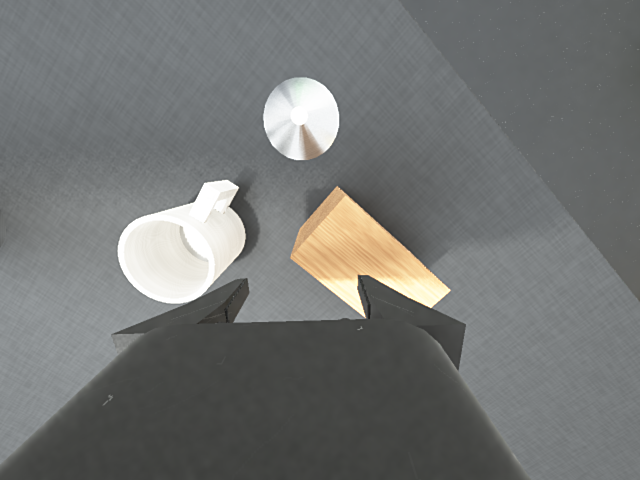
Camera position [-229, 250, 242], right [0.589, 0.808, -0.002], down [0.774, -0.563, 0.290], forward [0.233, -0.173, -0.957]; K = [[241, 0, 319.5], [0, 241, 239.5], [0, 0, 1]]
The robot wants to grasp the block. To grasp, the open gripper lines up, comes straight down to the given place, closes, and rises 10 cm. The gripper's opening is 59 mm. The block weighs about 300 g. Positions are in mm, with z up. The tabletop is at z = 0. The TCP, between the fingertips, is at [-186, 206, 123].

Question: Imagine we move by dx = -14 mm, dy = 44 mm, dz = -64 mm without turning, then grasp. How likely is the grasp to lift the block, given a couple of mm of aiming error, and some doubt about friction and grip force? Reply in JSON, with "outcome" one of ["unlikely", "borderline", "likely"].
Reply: {"outcome": "unlikely"}

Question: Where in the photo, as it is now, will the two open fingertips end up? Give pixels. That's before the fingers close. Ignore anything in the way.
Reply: [305, 201] and [384, 198]
